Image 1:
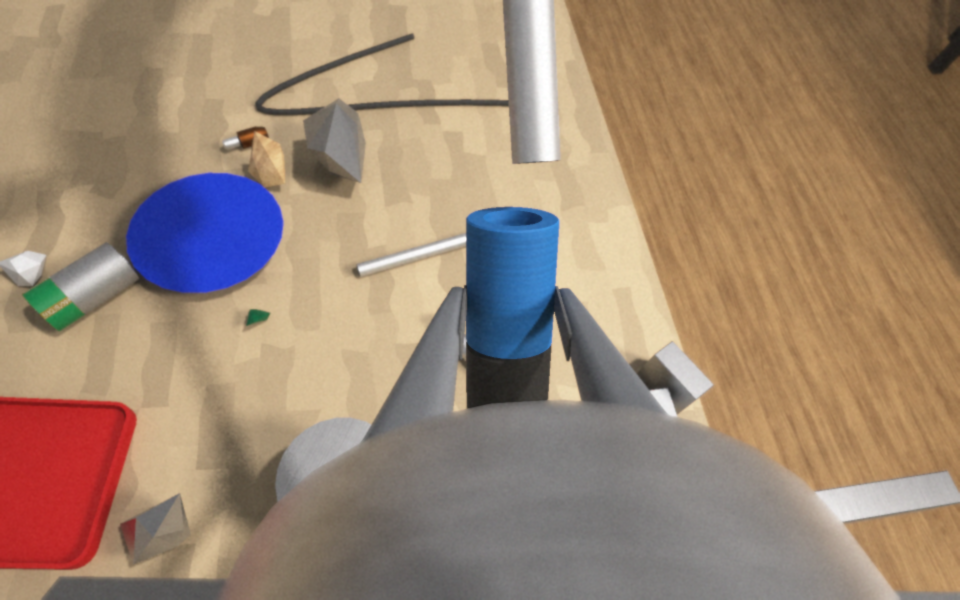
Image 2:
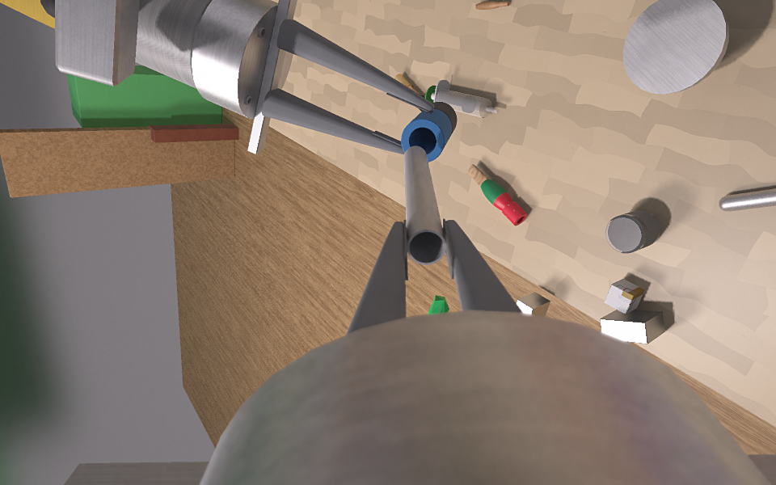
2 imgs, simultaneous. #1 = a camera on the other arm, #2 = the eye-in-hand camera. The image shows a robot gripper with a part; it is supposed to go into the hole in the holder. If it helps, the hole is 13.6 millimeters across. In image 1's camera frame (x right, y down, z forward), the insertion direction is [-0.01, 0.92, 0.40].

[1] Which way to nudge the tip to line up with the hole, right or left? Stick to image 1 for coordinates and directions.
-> left
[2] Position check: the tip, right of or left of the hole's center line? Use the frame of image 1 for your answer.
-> right
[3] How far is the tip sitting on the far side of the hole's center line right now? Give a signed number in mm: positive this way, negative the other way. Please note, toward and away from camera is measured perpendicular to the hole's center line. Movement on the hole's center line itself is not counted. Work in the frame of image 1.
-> 0.9
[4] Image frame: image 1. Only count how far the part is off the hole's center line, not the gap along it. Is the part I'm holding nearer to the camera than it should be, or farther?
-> It's farther than it should be.
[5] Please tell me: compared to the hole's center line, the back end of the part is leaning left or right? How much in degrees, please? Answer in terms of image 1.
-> 5 degrees left
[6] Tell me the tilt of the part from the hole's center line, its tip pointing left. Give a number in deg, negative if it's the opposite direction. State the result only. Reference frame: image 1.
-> -5
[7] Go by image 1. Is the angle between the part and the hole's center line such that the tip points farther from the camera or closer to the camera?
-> closer
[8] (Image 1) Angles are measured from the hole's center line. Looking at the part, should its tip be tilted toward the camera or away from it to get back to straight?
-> away
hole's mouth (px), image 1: x=512, y=217
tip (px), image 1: x=536, y=162
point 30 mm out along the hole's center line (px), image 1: x=516, y=77
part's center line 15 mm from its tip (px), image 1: x=532, y=91
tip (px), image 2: x=415, y=157
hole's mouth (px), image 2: x=422, y=141
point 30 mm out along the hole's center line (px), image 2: x=410, y=156
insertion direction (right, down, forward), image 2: [0.23, -0.42, 0.88]
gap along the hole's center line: 12.6 mm
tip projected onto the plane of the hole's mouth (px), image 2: x=419, y=151
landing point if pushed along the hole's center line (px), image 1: x=533, y=217
